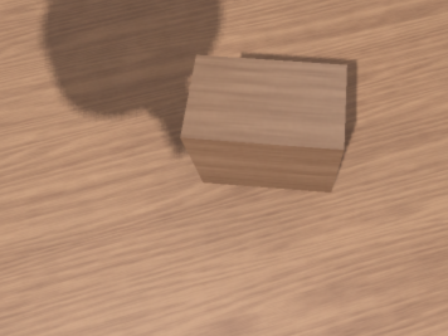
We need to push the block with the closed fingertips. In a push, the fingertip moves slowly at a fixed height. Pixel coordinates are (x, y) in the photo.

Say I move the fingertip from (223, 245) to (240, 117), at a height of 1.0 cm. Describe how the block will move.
It slides, and turns clockwise by about 45° (seen from above).
